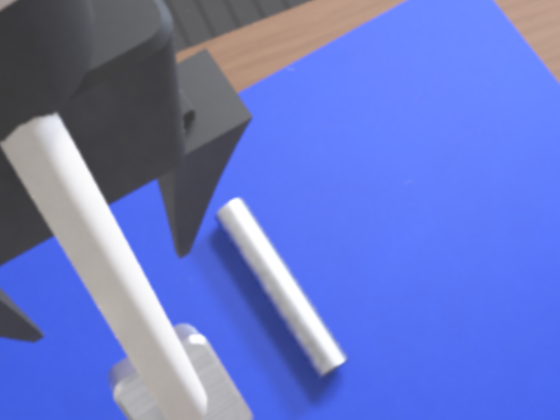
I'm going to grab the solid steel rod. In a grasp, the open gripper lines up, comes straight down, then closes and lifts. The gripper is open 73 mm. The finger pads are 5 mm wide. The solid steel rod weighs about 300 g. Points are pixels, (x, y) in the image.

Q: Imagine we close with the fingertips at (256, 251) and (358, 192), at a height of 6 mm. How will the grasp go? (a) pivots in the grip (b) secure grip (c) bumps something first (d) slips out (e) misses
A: c
